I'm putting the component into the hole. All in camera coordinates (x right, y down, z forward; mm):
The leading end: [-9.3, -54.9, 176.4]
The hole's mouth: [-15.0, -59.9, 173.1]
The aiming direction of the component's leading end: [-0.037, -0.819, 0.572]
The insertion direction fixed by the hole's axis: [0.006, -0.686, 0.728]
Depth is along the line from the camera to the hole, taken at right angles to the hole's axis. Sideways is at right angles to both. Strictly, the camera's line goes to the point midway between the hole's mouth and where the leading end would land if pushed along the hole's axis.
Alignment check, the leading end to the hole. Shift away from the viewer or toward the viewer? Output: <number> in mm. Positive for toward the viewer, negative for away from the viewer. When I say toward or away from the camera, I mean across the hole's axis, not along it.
5
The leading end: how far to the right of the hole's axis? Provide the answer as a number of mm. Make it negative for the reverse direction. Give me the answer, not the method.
7
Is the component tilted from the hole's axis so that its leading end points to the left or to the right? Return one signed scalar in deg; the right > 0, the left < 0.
-4
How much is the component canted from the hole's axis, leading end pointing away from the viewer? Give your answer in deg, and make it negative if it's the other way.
-11
